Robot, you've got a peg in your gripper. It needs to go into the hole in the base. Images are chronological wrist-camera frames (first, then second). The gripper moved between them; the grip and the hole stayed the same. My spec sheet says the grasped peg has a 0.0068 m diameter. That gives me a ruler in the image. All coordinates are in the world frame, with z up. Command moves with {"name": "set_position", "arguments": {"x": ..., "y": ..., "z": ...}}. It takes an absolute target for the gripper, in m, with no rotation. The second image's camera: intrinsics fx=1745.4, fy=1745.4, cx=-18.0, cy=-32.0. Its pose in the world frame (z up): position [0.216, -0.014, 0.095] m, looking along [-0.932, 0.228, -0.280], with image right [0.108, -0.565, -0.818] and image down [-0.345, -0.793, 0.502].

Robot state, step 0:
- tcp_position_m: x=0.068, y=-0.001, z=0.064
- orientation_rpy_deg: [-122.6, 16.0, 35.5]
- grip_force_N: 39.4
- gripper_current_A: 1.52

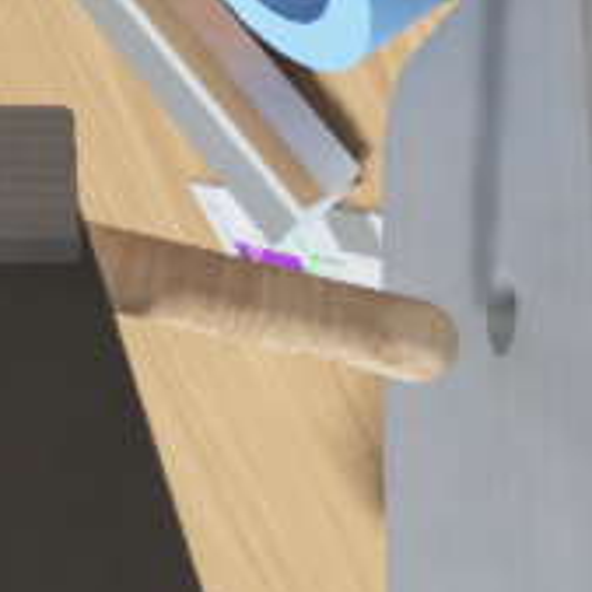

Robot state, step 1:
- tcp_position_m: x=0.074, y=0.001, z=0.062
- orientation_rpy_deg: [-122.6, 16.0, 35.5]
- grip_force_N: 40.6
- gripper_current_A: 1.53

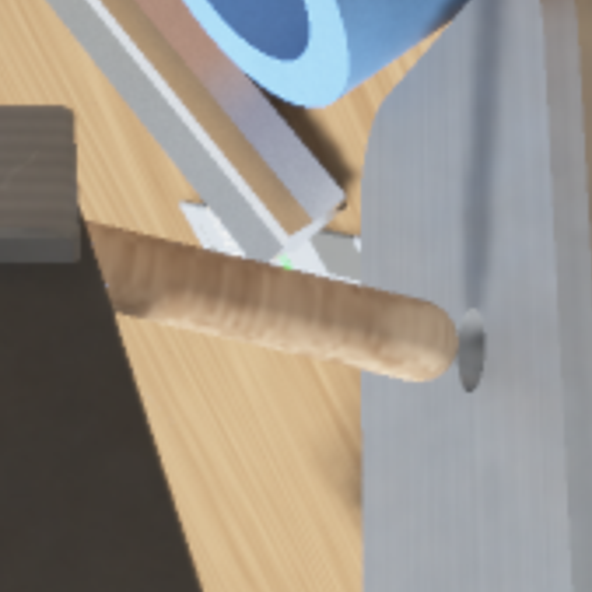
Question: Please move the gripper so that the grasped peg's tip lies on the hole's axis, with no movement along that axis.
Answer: {"name": "set_position", "arguments": {"x": 0.074, "y": 0.001, "z": 0.062}}

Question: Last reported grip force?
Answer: 40.6 N
